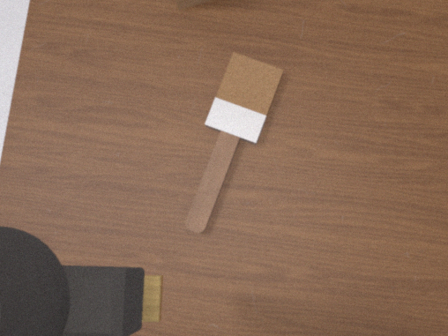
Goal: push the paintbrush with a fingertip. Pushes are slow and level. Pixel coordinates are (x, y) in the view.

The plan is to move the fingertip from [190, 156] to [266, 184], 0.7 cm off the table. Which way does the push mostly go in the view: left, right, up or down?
right

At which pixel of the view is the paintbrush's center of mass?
[232, 129]

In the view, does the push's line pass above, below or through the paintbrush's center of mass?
Below it

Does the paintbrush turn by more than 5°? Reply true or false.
true
